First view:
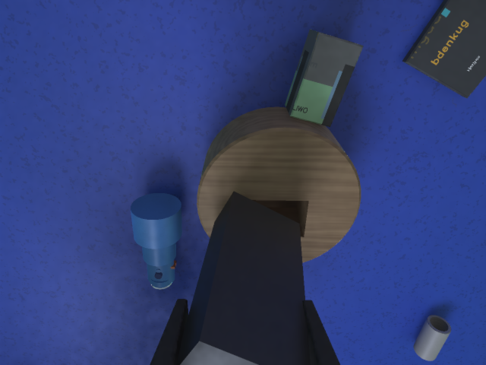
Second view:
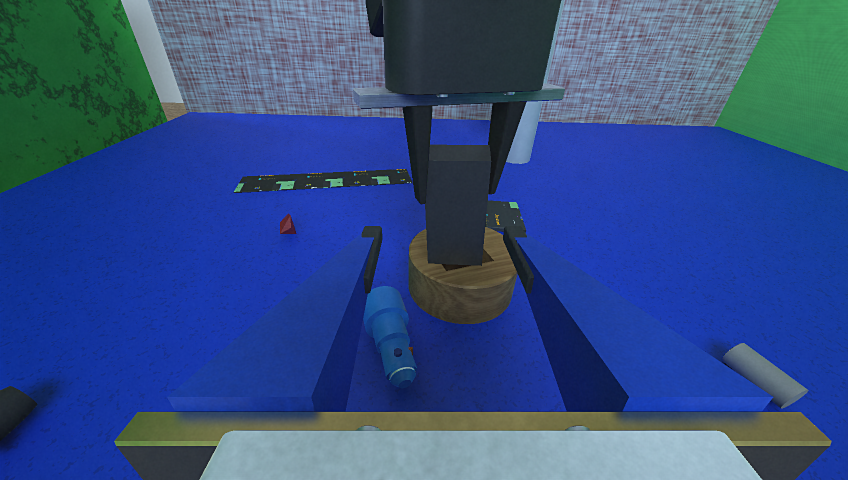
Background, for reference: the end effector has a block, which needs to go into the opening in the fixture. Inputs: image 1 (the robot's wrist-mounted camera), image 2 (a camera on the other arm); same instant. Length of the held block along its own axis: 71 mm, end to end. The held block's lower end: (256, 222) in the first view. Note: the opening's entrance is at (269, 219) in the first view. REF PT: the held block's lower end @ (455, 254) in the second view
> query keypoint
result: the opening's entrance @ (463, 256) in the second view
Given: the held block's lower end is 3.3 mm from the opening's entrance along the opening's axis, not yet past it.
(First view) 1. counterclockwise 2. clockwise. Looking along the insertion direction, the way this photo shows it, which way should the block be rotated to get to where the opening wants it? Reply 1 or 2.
1

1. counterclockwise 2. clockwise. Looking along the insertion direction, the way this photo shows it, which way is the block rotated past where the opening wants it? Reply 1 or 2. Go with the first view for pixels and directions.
2

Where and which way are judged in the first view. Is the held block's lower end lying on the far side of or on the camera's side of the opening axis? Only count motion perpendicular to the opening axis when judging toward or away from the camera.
Camera's side

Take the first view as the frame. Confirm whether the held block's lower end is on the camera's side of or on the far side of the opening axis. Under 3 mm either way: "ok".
ok

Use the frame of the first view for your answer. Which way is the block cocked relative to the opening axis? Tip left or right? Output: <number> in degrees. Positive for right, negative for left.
6

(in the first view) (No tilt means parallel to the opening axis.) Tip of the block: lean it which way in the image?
Left

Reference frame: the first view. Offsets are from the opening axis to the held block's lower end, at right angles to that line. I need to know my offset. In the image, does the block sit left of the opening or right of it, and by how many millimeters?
Left of it, 6.5 mm

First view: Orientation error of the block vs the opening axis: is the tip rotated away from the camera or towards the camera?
Towards

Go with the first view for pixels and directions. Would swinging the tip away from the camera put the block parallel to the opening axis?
Yes

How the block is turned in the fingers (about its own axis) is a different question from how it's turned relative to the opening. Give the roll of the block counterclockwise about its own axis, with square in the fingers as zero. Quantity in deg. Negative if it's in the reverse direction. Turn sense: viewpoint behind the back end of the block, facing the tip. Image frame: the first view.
-27

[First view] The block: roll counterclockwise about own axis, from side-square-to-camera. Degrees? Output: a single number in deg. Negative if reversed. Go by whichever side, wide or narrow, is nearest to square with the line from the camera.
-24
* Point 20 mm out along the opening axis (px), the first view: (273, 246)
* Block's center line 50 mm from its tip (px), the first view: (246, 315)
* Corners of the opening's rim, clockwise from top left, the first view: (233, 199), (308, 200), (303, 237), (233, 236)
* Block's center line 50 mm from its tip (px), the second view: (456, 187)
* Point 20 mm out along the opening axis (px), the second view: (466, 231)
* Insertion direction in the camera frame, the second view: [-0.04, 0.83, 0.56]
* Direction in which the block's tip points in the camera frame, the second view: [0.04, 0.78, 0.62]
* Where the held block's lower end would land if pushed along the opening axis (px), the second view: (454, 258)
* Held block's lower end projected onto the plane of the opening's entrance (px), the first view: (256, 218)
